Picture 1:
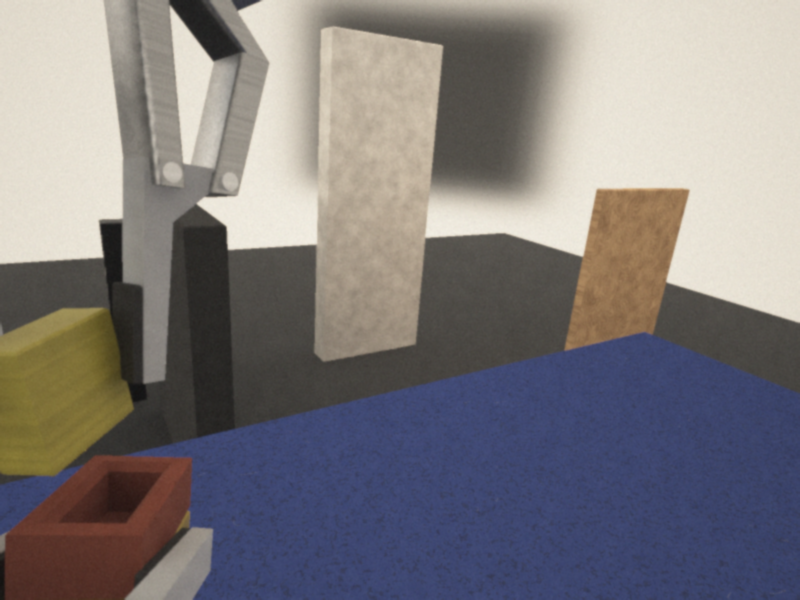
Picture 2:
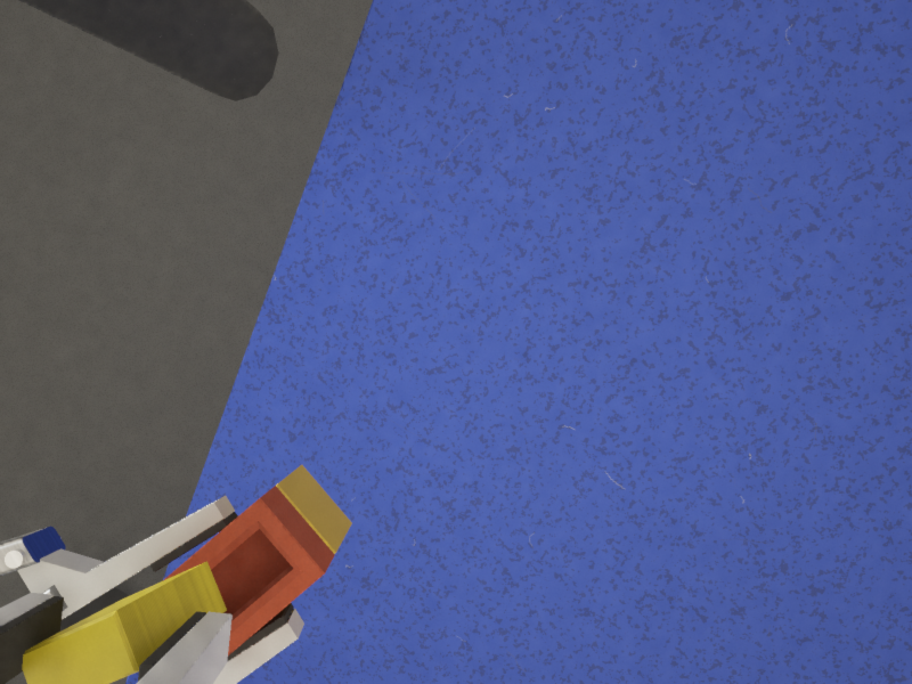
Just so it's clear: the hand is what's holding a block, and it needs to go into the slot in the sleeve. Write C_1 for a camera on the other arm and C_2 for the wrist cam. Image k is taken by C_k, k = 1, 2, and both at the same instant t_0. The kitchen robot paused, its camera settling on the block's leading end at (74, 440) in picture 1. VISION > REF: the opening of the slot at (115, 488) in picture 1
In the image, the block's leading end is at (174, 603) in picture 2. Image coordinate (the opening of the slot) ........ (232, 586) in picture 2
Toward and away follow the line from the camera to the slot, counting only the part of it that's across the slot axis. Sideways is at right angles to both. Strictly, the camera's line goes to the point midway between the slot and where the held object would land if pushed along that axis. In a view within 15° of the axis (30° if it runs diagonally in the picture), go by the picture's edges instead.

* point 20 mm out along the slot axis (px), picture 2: (200, 622)
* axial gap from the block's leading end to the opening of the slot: 13.6 mm
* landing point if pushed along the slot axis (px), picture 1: (73, 498)
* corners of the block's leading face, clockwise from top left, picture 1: (7, 474), (91, 412), (130, 412), (54, 476)
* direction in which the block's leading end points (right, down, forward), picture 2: [0.25, -0.01, 0.97]
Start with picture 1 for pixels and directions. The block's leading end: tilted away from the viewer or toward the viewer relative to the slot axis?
away
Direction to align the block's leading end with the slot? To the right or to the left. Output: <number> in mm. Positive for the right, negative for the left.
8.3
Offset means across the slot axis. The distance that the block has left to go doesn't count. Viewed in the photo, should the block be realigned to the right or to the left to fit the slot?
Right
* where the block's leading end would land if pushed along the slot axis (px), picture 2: (199, 580)
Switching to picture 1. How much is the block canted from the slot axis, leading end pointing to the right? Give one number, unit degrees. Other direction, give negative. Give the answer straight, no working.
13
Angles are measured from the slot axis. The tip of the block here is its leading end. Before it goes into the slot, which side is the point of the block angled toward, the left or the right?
It's angled toward the right.
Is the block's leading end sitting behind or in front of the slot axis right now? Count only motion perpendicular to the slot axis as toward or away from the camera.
in front
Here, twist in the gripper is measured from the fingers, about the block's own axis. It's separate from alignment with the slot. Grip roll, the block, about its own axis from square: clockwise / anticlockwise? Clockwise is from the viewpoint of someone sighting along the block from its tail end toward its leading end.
anticlockwise
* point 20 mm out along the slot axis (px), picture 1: (117, 406)
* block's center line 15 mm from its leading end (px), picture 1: (57, 380)
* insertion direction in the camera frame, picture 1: [-0.08, 0.99, 0.10]
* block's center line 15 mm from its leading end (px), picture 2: (124, 633)
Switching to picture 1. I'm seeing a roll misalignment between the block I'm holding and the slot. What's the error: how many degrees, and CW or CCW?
15° CW
